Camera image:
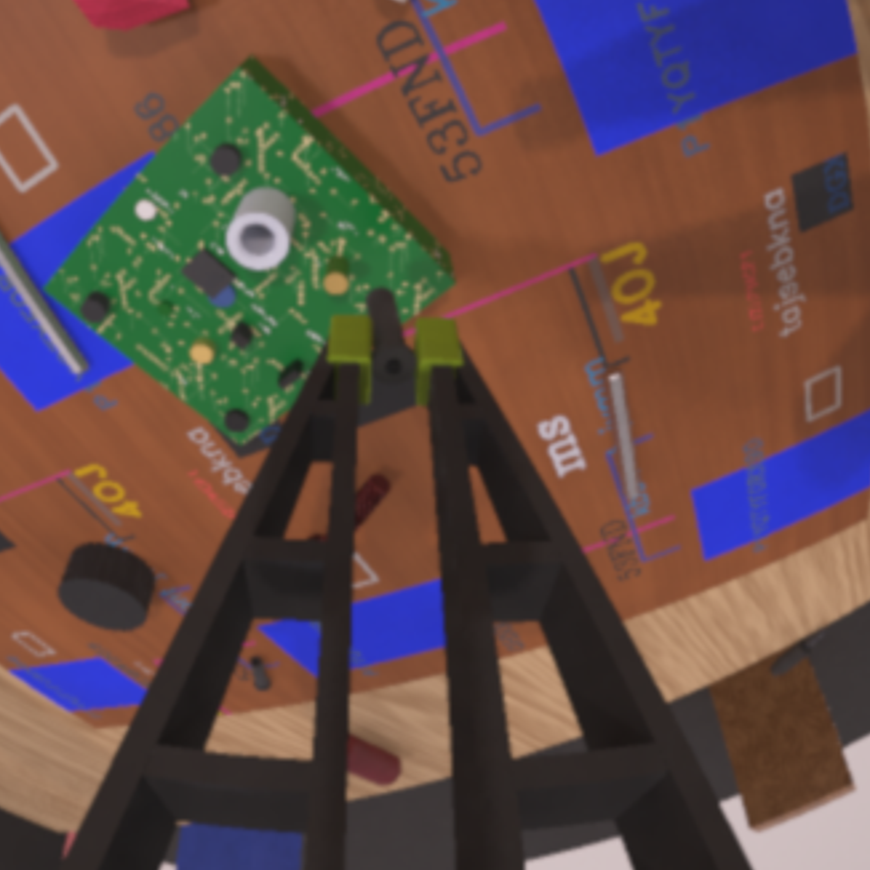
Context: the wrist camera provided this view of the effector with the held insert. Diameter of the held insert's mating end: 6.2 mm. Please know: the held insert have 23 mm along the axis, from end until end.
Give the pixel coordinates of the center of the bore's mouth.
(257, 241)
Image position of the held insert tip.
(380, 300)
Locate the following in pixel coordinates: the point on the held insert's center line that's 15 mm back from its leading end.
(388, 340)
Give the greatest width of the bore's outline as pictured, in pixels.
35
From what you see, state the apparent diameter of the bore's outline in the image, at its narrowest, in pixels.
31
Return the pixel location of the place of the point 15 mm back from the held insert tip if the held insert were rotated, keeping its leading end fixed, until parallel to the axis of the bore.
(380, 340)
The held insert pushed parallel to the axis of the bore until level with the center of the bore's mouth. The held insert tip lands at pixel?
(380, 293)
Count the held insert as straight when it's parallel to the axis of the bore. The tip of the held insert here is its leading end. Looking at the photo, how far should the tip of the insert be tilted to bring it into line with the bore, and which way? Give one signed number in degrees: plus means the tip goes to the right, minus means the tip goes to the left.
6°
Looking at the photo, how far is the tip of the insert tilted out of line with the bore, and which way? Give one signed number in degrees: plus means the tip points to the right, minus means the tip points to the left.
-6°
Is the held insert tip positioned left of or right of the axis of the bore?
right
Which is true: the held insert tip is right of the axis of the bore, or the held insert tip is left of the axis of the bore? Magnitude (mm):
26.7 mm right
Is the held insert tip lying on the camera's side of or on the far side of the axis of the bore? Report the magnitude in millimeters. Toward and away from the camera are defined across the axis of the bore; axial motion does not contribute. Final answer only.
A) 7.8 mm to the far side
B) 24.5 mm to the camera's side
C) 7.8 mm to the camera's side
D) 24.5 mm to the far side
A
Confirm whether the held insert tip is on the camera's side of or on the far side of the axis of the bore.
far side
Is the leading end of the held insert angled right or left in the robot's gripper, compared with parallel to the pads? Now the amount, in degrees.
6° left
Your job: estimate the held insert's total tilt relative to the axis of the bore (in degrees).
6
